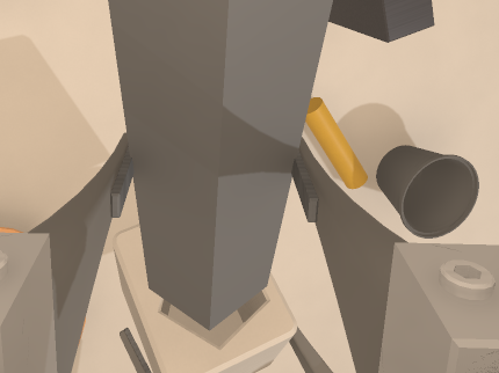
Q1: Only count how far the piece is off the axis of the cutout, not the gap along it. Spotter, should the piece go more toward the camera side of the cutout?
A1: No

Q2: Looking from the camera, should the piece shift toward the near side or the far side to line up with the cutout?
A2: Far side

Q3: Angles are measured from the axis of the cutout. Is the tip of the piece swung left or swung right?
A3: It's swung right.

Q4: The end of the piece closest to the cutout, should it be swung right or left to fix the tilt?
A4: It should be swung left.

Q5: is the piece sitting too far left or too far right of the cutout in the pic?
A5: too far left

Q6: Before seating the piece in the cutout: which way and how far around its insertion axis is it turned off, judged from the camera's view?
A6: clockwise 5°

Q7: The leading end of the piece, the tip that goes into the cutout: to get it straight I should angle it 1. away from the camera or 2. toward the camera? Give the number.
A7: 1
